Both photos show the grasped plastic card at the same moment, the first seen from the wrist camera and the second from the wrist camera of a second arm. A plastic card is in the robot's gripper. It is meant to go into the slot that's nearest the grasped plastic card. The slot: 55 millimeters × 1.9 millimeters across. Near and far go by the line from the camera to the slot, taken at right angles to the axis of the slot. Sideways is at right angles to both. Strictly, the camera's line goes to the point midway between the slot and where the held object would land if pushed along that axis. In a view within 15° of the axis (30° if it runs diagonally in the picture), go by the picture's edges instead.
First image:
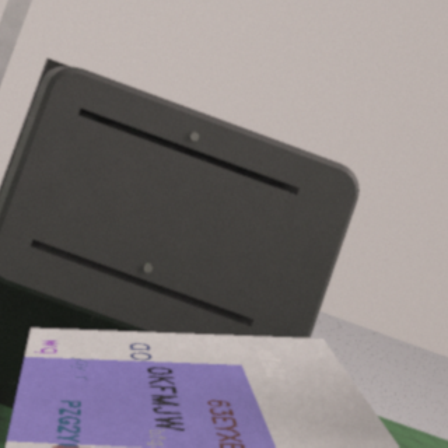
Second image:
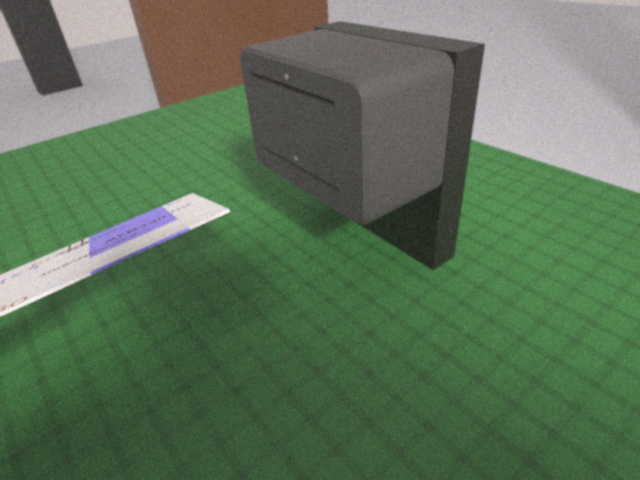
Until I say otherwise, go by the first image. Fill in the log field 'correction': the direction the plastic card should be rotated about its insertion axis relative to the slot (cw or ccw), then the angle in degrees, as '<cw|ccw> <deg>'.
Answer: cw 19
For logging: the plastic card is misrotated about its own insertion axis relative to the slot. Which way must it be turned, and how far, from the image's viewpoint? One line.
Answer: clockwise 19 degrees
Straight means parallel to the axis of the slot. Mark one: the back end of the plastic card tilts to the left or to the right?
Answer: left
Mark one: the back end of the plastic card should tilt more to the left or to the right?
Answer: right
